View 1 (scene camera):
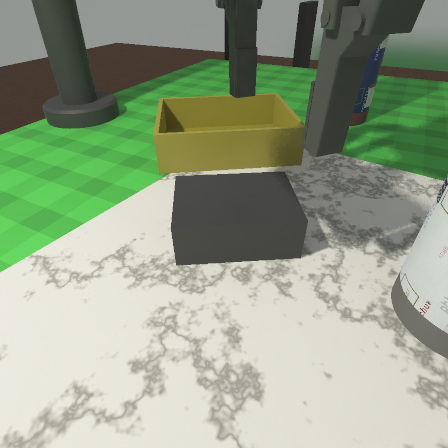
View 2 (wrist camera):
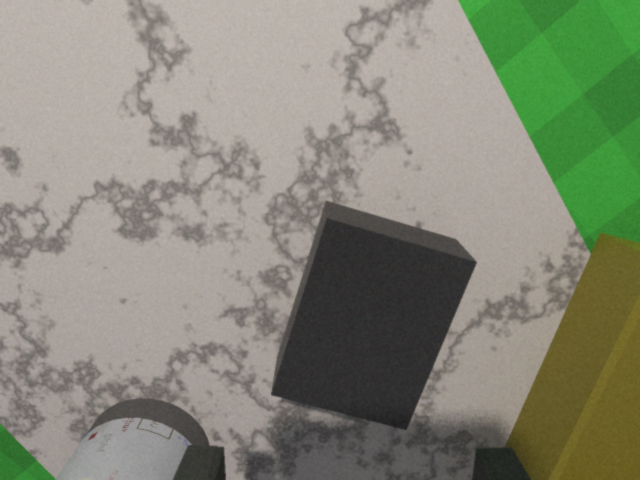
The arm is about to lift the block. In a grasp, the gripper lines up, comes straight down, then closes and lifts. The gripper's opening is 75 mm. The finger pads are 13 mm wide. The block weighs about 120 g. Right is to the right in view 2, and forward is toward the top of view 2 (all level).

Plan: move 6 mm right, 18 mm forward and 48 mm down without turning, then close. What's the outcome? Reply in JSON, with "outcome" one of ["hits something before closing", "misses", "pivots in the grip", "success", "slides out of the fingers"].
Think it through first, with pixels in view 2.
Open fingertips: [260, 333] and [454, 334]
Their height above the table: 34 mm
Way in: clear.
Between the pads: nothing. They close 4 mm short of it.
Answer: {"outcome": "misses"}

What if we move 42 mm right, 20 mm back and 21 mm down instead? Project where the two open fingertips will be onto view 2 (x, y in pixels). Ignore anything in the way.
[358, 466] and [568, 468]

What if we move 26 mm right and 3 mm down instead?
[312, 456] and [555, 458]
